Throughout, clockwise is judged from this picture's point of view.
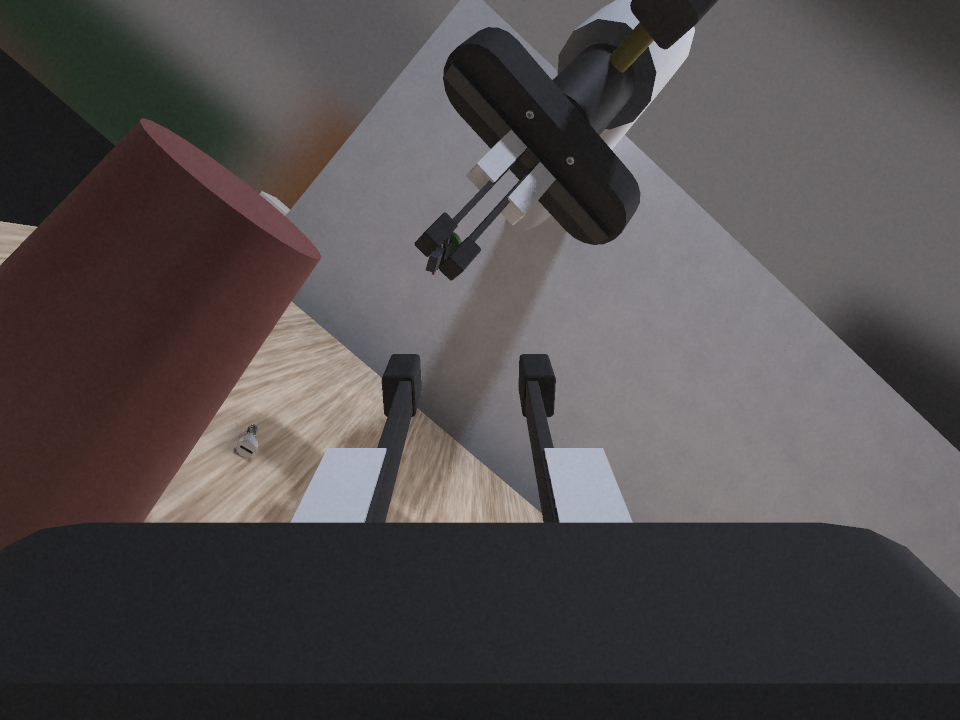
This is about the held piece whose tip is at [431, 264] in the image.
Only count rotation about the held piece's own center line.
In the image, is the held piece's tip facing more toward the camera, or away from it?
Toward
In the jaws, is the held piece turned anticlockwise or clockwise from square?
Anticlockwise
